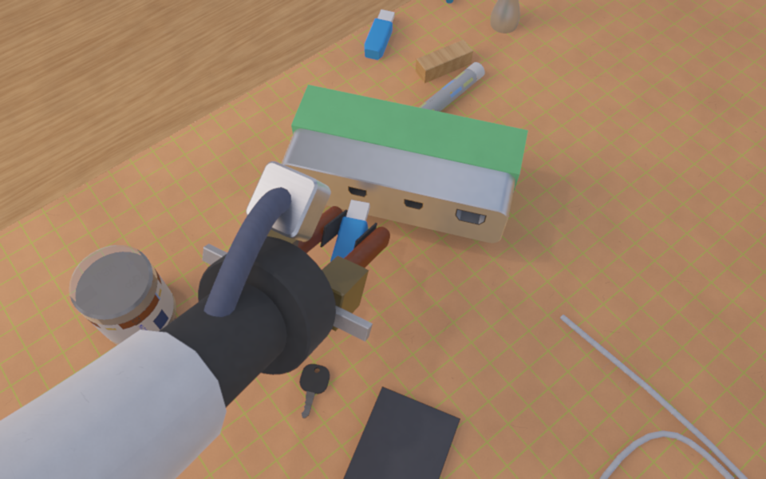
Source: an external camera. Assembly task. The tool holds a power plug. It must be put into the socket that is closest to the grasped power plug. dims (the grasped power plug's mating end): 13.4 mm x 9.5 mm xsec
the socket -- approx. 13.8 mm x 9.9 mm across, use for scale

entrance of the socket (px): (357, 192)
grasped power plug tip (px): (360, 204)
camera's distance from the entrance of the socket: 46.8 cm
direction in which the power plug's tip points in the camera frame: [0.23, -0.89, 0.39]
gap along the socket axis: 9.1 mm
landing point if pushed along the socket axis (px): (364, 194)
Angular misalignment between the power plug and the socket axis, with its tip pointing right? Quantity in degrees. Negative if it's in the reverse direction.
-2.1
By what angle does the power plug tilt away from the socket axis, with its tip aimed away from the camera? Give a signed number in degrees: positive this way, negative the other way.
-4.6
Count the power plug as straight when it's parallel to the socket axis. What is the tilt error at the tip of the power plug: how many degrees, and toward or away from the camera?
4.6° toward the camera
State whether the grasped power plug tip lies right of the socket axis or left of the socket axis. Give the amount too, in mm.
right, 5.1 mm
